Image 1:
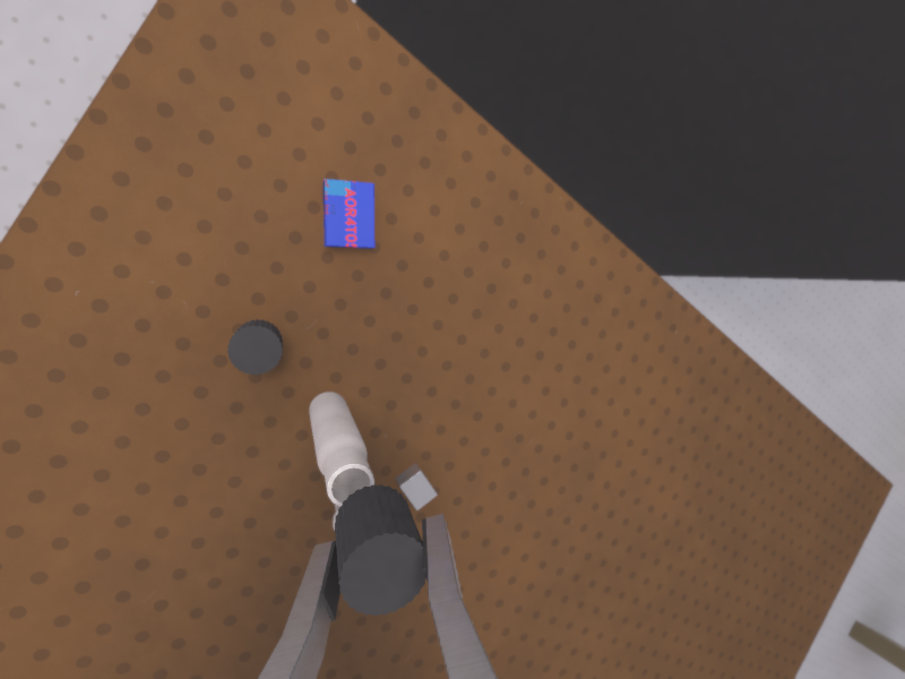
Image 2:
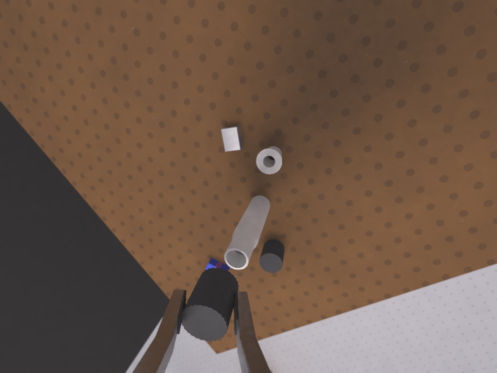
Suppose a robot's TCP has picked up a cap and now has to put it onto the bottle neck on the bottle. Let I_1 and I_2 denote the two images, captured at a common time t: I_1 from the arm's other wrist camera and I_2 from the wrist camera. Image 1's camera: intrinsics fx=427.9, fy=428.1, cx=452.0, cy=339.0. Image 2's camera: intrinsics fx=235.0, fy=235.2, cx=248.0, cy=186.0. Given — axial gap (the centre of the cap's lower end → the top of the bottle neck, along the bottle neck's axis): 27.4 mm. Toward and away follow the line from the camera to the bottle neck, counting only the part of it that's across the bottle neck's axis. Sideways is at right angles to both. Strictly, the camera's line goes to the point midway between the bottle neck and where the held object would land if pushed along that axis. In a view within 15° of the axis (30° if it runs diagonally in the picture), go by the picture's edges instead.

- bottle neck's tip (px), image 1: (351, 486)
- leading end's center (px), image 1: (372, 519)
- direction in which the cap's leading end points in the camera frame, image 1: [-0.30, -0.16, 0.94]
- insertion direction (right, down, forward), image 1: [-0.36, -0.15, 0.92]
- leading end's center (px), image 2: (218, 283)
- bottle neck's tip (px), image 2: (236, 259)
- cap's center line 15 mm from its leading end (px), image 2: (211, 302)
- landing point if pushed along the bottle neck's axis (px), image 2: (231, 257)
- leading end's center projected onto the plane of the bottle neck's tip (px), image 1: (360, 482)

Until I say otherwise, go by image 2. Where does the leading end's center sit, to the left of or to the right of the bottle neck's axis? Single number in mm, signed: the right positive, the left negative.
-3.6

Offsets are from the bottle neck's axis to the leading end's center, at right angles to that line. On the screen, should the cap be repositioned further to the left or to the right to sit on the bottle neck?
It should be repositioned further to the right.
